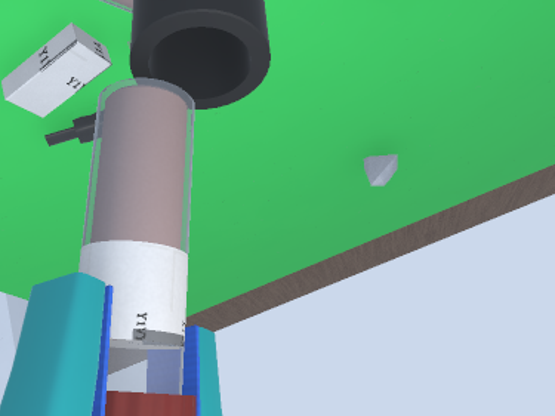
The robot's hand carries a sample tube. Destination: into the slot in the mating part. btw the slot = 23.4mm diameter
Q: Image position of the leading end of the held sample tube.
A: [146, 100]
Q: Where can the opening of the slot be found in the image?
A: [199, 65]
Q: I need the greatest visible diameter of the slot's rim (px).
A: 102
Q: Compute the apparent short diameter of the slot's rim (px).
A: 72
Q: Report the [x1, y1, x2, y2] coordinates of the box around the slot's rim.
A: [149, 27, 251, 99]
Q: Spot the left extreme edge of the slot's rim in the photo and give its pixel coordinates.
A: [148, 65]
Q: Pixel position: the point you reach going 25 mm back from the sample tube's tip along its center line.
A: [139, 201]
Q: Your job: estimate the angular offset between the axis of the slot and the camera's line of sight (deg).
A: 46.4
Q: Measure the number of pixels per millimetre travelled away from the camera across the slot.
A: 3.1
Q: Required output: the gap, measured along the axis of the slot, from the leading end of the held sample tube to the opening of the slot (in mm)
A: 4.7
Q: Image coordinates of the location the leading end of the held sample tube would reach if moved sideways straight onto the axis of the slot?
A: [200, 81]
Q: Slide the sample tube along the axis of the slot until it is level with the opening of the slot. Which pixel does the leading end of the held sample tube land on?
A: [147, 85]
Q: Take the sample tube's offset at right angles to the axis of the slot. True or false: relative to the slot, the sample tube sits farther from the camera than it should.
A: True
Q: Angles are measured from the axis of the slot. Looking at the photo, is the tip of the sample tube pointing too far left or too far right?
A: It's pointing too far right.
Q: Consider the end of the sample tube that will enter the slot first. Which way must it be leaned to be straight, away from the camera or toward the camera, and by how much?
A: Away from the camera, 11.4°
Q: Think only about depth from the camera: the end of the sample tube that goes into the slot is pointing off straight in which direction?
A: Toward the camera
